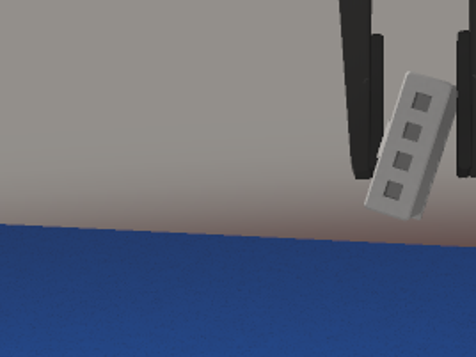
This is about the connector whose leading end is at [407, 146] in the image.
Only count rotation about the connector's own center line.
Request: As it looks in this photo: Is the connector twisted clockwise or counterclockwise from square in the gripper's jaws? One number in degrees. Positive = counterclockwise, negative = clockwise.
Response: -18.0
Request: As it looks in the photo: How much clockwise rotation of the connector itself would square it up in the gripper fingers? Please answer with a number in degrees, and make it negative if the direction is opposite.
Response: -18.0
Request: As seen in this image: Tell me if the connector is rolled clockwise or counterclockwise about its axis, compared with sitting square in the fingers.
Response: Clockwise
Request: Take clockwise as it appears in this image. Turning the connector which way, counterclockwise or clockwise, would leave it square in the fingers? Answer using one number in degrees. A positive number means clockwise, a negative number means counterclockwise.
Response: -18.0
